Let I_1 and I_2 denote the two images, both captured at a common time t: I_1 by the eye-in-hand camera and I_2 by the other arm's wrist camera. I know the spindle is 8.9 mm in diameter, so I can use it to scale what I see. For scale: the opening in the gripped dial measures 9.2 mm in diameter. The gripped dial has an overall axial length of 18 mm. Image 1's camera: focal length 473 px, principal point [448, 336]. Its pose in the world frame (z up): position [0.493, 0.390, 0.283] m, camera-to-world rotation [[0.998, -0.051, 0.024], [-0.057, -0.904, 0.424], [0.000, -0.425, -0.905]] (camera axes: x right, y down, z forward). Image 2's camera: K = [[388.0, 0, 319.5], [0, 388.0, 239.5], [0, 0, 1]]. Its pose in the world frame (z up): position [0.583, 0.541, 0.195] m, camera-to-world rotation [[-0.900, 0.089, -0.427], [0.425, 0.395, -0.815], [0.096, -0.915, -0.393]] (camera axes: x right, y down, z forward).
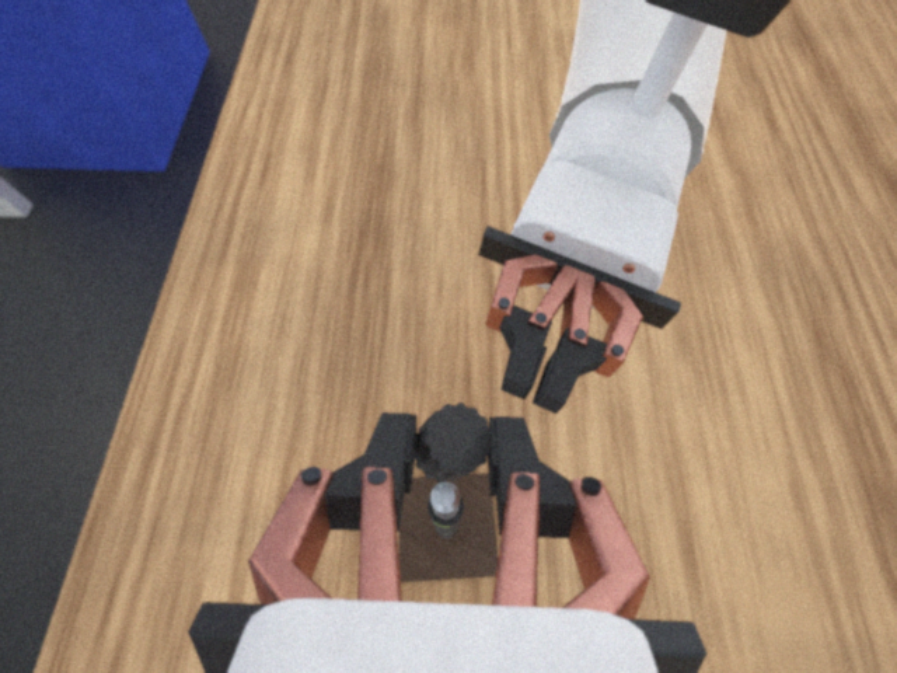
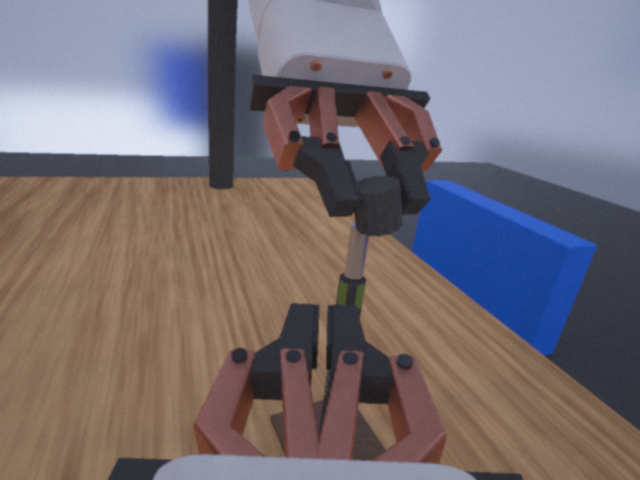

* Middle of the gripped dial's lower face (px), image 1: [442, 449]
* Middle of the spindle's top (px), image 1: [445, 496]
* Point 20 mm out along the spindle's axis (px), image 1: [445, 487]
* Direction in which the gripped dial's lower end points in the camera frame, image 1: [-0.27, 0.40, 0.88]
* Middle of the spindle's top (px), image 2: [361, 222]
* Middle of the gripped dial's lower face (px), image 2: [379, 225]
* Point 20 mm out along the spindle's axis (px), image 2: [367, 177]
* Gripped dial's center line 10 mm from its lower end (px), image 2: [376, 203]
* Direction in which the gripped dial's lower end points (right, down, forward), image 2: [0.16, 0.87, 0.47]
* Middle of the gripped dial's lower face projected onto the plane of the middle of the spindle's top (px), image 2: [377, 233]
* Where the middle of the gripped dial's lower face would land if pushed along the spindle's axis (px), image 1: [442, 452]

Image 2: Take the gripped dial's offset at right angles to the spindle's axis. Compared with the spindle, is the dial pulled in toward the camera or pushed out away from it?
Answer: Pulled in

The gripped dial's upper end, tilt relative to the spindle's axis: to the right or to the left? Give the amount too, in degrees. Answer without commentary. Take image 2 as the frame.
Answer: 14° left

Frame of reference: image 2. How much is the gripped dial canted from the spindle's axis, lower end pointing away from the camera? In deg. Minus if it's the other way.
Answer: 8

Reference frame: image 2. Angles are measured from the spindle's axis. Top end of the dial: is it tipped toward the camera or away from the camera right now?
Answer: toward
